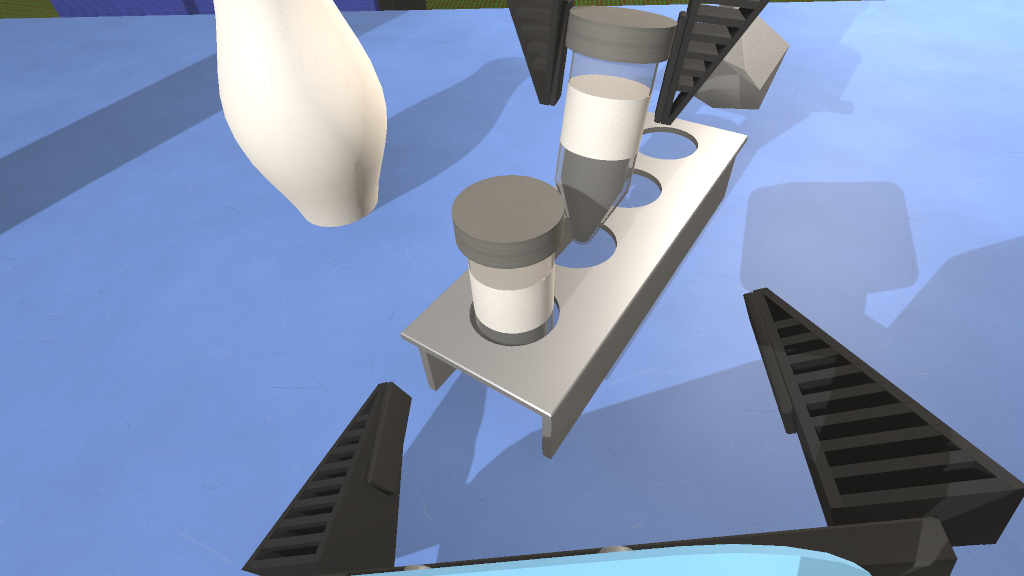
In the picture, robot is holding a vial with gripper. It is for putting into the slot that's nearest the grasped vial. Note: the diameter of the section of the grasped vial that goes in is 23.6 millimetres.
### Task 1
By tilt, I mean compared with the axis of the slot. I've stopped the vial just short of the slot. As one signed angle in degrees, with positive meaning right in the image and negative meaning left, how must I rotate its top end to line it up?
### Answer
-6.2°

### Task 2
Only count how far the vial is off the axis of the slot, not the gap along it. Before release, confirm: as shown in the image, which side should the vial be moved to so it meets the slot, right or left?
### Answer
Left

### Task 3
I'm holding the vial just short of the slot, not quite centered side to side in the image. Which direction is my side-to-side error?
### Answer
Rightward.

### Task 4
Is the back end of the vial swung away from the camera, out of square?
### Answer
Yes

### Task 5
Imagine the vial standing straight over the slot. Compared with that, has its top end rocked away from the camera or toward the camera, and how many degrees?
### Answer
Away from the camera, 8.9 degrees.
